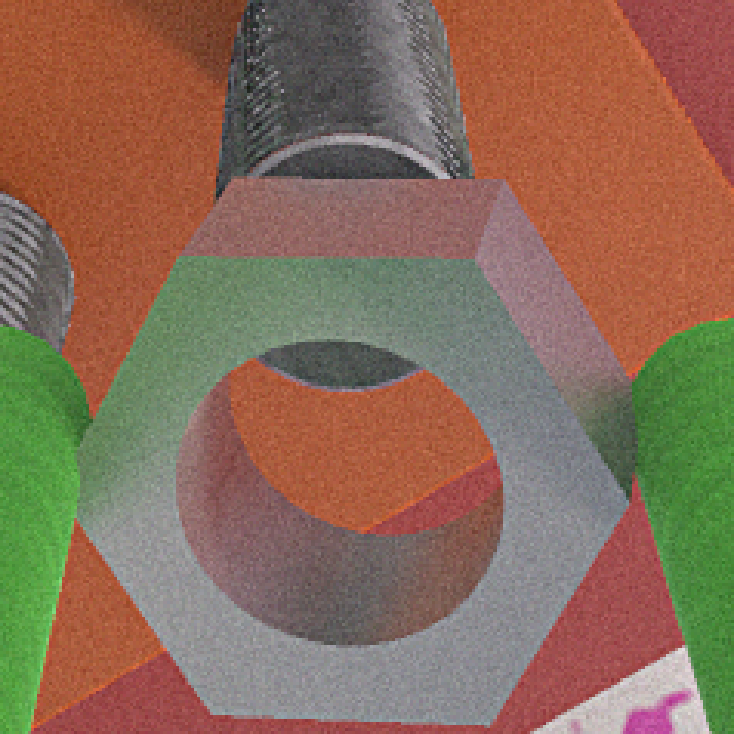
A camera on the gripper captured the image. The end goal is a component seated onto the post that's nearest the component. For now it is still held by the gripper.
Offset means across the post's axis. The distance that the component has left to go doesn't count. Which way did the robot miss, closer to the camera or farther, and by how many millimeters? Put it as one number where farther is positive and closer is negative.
+6.8 mm

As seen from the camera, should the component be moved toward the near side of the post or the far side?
near

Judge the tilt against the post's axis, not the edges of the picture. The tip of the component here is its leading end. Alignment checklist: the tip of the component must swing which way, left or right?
left

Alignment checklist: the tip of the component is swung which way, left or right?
right

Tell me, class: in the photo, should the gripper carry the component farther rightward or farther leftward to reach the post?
It should carry it farther leftward.

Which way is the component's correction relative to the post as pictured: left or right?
Left

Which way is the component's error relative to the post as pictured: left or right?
Right
